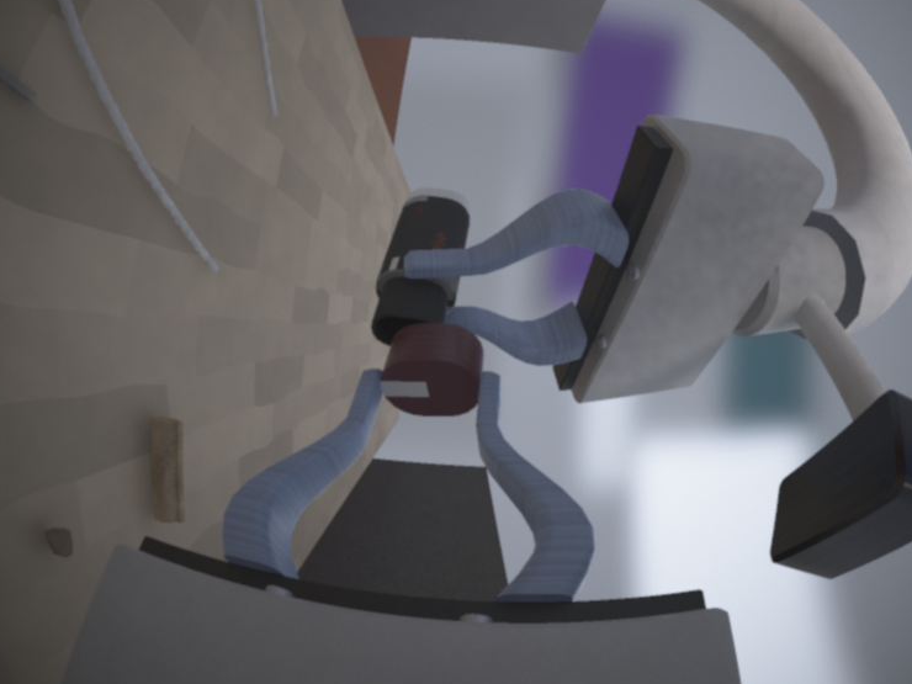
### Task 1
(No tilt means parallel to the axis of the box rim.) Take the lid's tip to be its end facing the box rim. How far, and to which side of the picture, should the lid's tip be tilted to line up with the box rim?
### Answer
2° to the left

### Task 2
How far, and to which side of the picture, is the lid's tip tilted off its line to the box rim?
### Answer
2° to the right

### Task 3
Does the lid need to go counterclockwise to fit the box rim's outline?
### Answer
No

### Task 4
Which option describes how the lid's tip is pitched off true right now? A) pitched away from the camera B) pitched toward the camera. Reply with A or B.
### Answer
A

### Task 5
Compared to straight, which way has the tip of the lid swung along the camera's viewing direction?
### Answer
Away from the camera

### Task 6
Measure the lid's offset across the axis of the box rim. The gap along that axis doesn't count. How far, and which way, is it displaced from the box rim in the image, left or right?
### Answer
10 mm right

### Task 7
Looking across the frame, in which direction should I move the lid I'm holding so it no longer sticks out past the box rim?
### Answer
To the left.

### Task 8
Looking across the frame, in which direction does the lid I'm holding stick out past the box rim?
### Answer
To the right.

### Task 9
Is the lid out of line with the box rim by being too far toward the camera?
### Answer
No

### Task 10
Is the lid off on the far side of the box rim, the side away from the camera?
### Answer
Yes

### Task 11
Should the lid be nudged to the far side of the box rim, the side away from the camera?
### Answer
No
